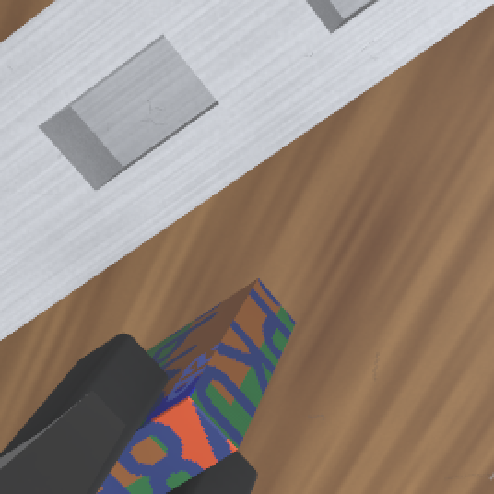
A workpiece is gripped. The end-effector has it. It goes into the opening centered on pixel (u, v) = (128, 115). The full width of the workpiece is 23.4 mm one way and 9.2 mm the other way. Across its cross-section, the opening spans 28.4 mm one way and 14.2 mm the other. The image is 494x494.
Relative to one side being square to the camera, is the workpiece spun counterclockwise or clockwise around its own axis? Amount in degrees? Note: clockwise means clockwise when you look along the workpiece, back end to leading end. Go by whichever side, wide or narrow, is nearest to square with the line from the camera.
Clockwise, 23 degrees

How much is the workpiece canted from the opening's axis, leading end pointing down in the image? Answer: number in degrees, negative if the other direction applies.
0

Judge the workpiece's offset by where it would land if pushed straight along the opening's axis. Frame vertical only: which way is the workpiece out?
Toward the bottom

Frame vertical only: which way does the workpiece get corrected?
Toward the top
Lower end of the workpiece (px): (219, 337)
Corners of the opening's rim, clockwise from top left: (38, 126), (162, 34), (219, 103), (95, 191)
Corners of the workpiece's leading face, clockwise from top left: (143, 352), (258, 277), (296, 322), (182, 394)
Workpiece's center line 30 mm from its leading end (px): (152, 450)
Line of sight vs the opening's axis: 26 degrees
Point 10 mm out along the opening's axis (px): (105, 132)
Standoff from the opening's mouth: 27 mm
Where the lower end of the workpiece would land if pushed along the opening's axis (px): (261, 265)
